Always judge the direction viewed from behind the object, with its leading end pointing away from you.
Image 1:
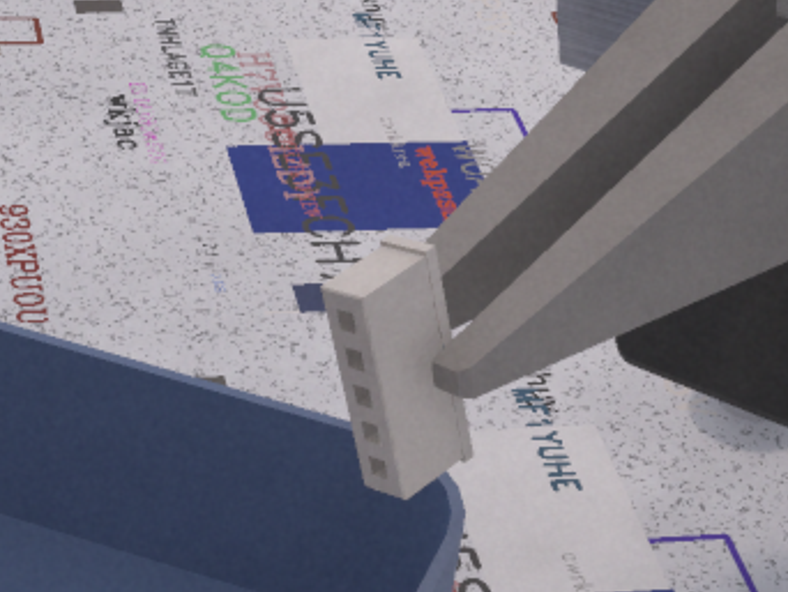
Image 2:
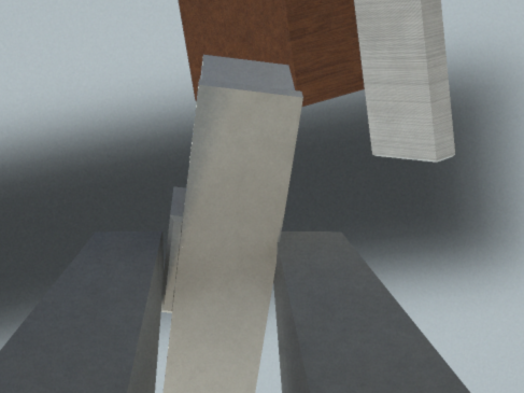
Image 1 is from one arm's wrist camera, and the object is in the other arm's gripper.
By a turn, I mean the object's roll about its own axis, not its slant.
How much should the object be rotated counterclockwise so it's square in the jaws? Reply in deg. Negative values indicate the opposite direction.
7

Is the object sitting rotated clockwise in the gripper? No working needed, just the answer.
yes
